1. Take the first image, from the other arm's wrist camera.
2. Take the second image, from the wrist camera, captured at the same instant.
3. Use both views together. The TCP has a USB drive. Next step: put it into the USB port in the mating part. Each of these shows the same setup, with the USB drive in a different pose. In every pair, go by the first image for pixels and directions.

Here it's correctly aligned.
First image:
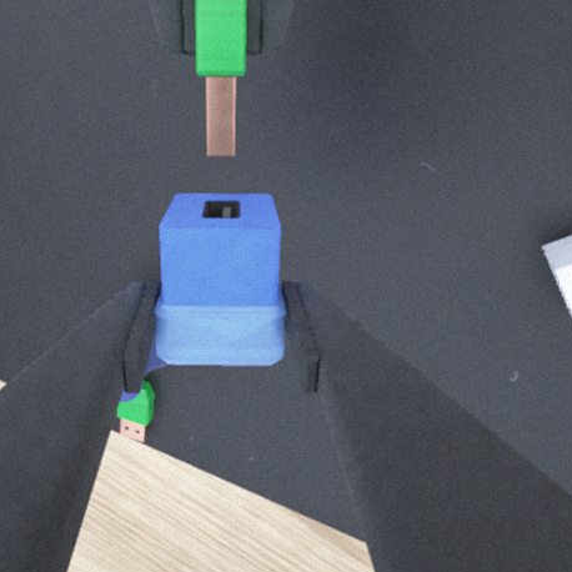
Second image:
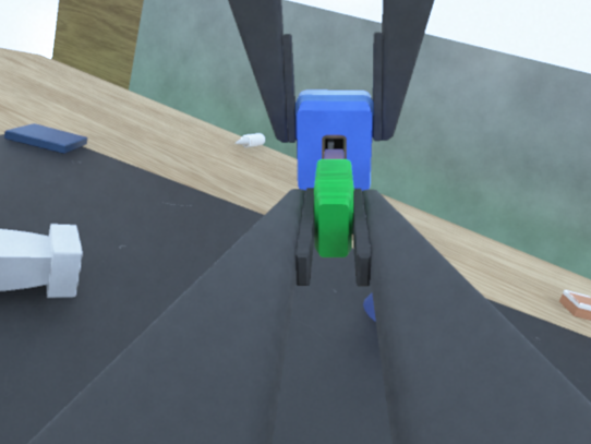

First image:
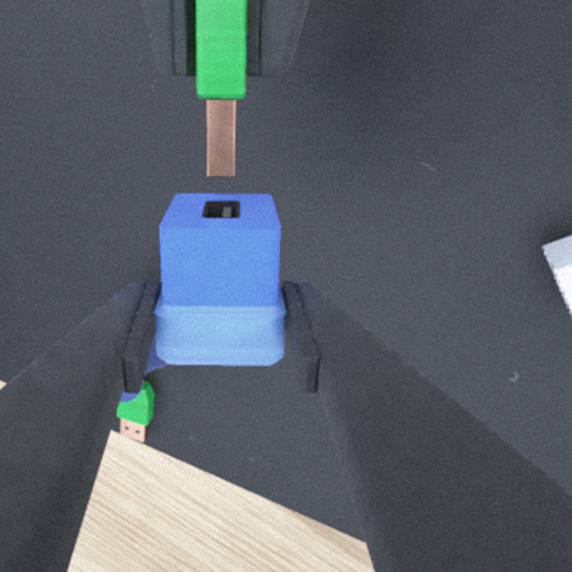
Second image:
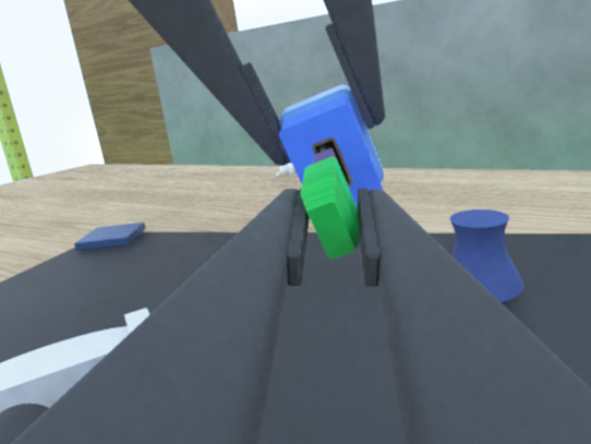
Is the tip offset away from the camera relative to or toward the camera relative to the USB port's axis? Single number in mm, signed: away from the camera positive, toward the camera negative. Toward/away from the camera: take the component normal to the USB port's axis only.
-0.1

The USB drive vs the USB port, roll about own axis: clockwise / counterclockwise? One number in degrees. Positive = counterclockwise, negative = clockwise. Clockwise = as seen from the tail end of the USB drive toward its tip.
0

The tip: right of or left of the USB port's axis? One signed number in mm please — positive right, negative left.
0.0

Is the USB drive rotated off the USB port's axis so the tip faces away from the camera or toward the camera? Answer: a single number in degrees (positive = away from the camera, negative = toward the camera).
0
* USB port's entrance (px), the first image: [221, 209]

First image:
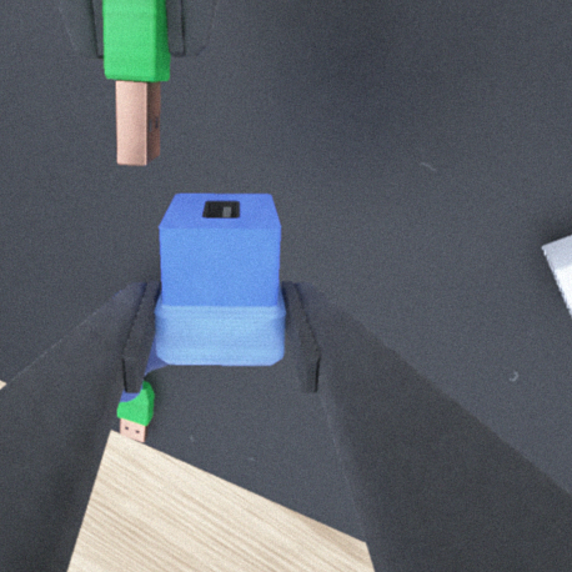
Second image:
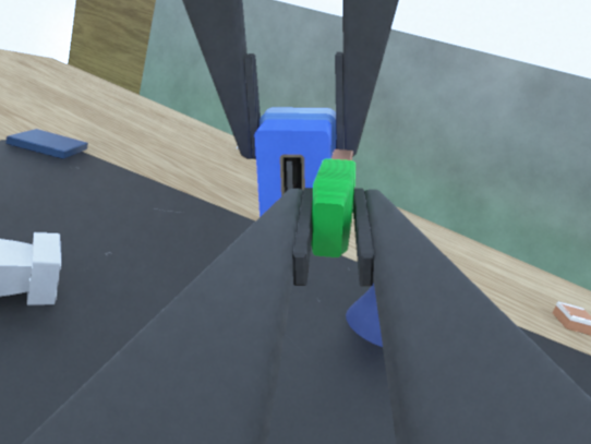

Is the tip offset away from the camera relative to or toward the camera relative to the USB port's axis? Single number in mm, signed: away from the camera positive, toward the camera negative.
-3.7

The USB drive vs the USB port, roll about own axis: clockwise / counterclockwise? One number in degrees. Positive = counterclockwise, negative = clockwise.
-2

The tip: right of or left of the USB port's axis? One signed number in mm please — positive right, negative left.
-13.6

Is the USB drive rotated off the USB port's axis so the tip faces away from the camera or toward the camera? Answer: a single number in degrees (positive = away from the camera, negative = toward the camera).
1
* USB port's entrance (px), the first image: [221, 209]

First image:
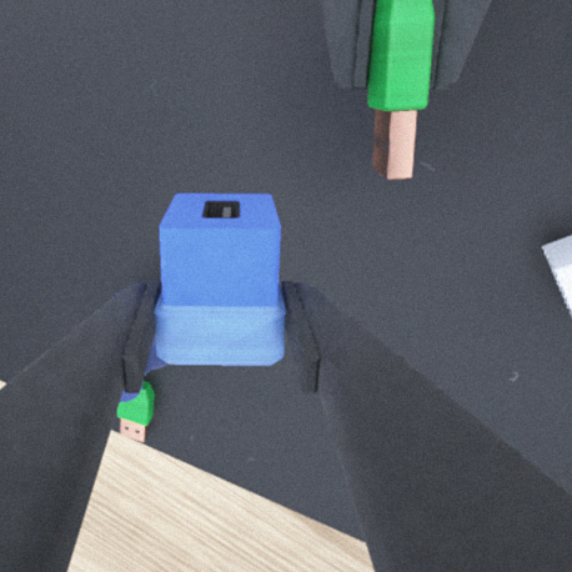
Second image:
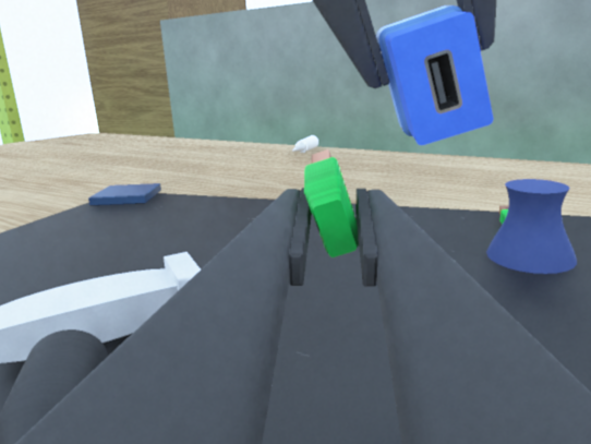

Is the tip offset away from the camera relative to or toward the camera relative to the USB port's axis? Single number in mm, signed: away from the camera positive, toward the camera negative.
16.2

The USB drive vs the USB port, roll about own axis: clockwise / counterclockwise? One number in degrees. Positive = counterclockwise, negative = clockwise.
0

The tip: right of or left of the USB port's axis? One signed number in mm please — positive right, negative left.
30.4

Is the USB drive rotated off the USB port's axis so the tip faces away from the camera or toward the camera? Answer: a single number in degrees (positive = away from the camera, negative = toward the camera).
1
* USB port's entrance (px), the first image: [221, 209]

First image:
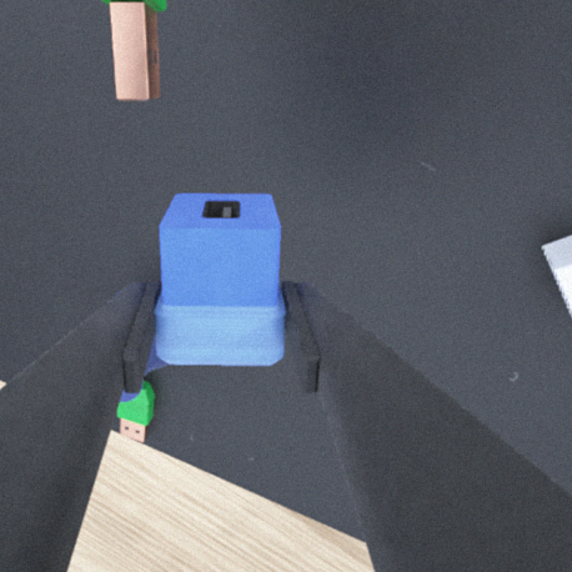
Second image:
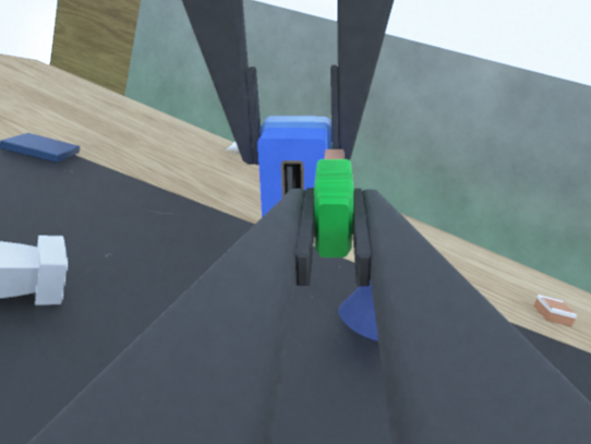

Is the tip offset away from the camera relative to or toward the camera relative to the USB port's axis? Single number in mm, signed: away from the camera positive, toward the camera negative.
-8.5

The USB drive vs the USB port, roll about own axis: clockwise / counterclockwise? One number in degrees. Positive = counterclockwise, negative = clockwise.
0

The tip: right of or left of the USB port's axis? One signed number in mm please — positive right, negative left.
-12.6

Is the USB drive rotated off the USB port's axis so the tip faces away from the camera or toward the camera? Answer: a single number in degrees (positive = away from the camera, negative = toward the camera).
0
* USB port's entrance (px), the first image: [221, 209]
